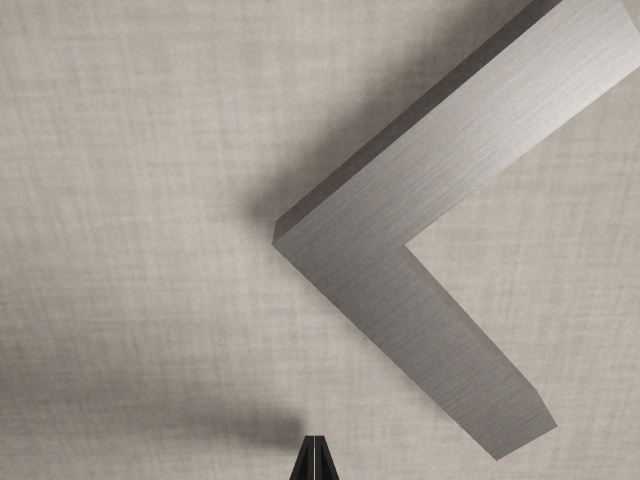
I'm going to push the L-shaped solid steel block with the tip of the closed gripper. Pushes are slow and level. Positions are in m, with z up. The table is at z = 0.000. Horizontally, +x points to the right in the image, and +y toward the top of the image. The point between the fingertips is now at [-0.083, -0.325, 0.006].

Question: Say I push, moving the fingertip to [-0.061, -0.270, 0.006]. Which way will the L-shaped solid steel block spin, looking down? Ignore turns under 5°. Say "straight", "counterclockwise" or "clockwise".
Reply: straight

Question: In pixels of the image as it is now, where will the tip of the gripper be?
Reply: [404, 289]

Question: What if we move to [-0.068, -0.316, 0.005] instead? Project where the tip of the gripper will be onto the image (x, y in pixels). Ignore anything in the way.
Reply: [367, 430]
